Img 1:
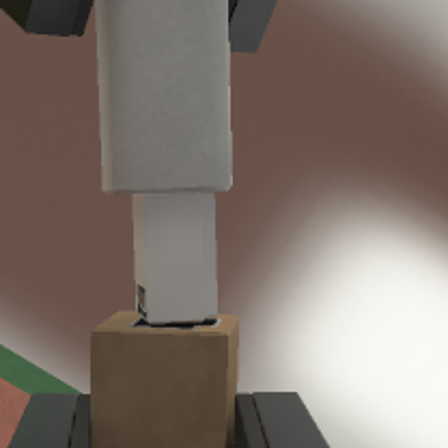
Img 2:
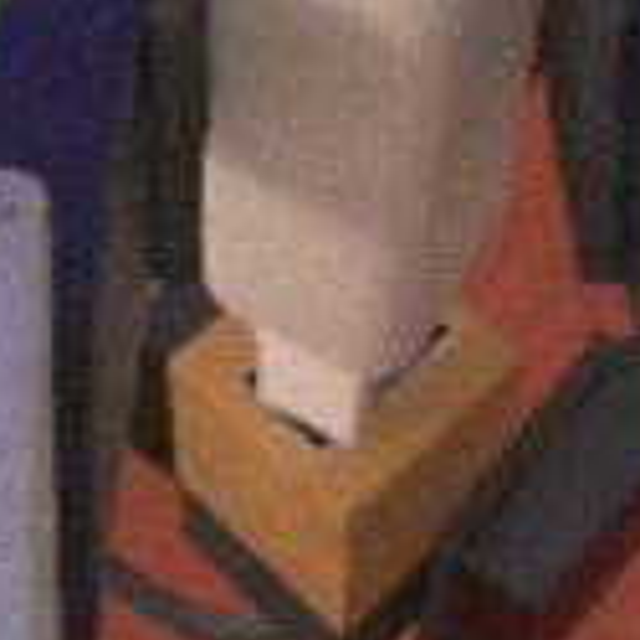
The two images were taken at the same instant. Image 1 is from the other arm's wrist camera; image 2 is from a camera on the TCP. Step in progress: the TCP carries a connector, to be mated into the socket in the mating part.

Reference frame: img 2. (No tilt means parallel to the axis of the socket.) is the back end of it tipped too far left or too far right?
right
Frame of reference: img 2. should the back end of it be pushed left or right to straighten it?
left
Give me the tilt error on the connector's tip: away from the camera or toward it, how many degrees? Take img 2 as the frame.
Away from the camera, 2°
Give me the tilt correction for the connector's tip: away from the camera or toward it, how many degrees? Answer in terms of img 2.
Toward the camera, 2°
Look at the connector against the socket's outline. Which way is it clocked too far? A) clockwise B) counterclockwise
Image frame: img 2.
B
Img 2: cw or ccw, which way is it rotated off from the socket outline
ccw
